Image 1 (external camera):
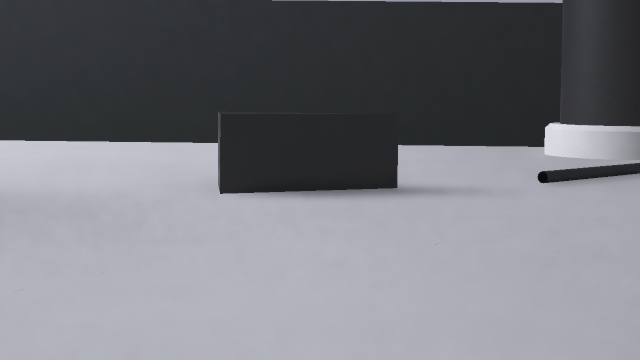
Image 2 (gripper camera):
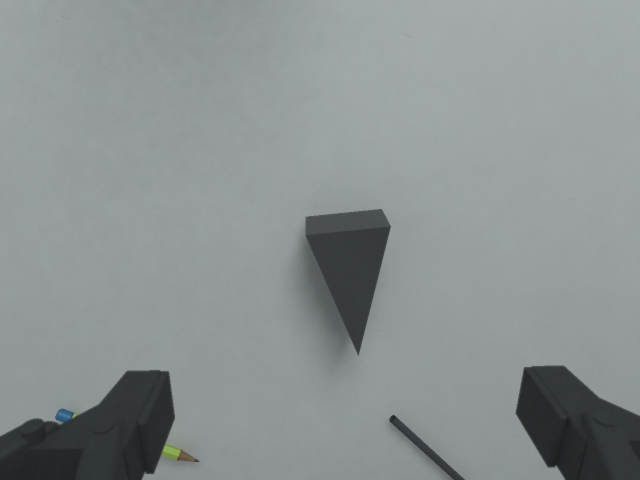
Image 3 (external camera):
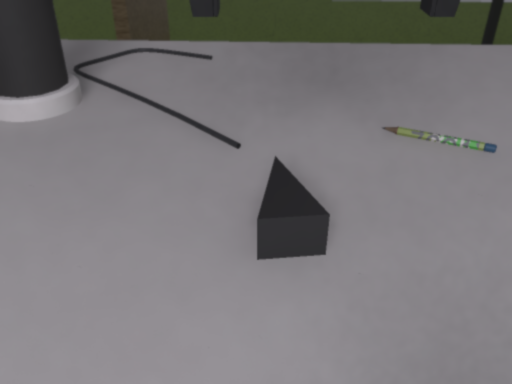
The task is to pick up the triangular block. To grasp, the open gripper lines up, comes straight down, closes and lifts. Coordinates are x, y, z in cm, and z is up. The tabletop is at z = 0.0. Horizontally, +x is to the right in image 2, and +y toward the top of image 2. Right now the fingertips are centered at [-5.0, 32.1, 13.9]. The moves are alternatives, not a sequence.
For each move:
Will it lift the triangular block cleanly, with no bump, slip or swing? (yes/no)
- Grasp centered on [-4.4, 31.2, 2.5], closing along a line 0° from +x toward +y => yes
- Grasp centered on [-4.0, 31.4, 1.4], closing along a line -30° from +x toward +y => yes
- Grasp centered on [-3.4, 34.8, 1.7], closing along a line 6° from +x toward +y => no
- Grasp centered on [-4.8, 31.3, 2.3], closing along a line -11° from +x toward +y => yes
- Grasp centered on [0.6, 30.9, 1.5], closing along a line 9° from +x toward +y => no
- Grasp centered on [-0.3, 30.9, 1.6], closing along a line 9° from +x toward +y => no
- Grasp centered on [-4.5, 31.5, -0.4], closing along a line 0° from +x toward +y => no
